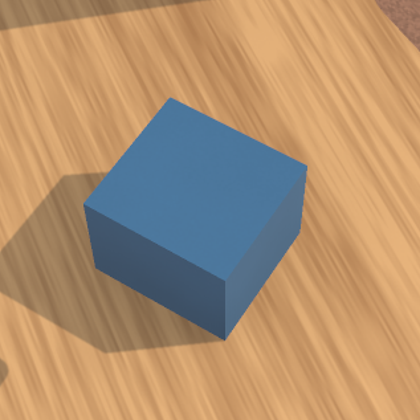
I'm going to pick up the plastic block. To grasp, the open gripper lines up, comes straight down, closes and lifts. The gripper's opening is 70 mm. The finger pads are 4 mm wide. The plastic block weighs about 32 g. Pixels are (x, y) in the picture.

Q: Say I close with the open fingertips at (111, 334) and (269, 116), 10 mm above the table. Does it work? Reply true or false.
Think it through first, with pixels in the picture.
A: Way in: clear.
The fingers overlap it by 18 mm from their tips.
Width at the pads: 34 mm
Once gripped, the pads press on it head-on.
Weight: about 32 g
Center of mass: (197, 218), 2 mm horizontally from the middle of where it's gripped
The pads can hold that.
Answer: true
